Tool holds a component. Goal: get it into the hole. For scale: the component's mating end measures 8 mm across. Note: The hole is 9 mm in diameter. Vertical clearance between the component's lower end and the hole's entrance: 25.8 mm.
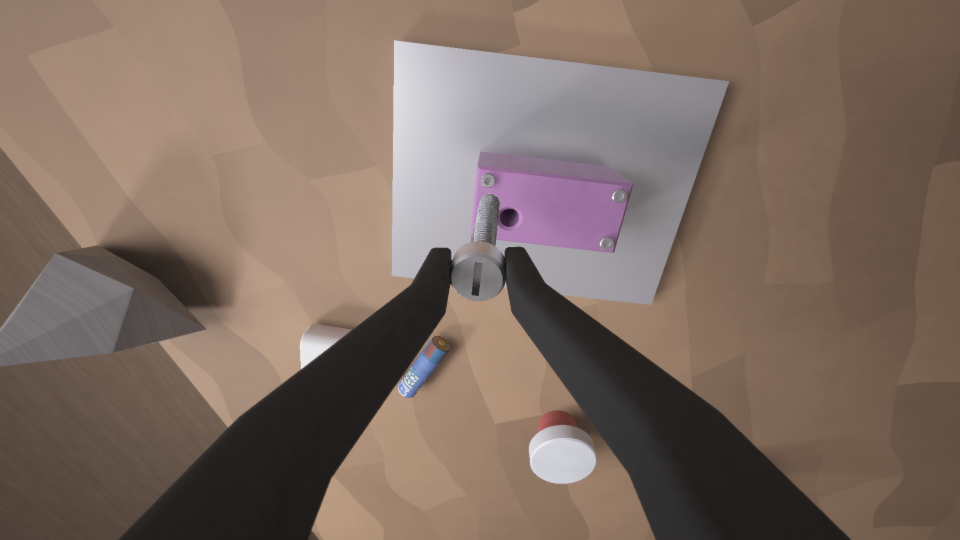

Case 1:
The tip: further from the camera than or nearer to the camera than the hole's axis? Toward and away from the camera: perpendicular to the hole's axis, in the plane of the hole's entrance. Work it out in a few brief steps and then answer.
Tip at (489, 202), hole at (509, 218)
Gap along the axis ≈ 25.8 mm
Pushed straight in, it lands at (490, 186)
Its miss has a component of 33.0 px nearer to the camera
Scale that way ≈ 2.16 px/mm
Offset = 33.0 / 2.16 = 15.3 mm
Answer: nearer
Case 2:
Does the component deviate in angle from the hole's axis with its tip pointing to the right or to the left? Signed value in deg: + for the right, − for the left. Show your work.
Tip at (489, 202)
50 mm back along its center line: (478, 269)
If it were straight, that would be at (487, 254)
The difference has a component of 10.4 px to the left
At about 3.67 px/mm, that's 10.4 / 3.67 = 2.8 mm
Its back end leans asin(2.8 / 50) = 3° that way, so its tip points to the right
Answer: +3
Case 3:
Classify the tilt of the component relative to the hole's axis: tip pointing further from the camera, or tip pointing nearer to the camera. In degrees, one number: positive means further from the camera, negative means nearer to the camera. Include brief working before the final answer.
If it were straight, the component would be seen about 16° from end-on
It's seen about 21° from end-on
Its back end leans 21 - 16 = 5° further from the camera, so its tip points nearer to the camera
Answer: -5
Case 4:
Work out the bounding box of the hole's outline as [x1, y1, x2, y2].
[499, 209, 519, 227]
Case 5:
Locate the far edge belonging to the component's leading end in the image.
(490, 212)
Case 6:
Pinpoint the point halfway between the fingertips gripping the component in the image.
(478, 262)
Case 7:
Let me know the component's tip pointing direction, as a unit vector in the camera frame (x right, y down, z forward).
[0.08, -0.51, 0.86]
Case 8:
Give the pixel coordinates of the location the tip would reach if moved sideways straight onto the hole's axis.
(511, 239)
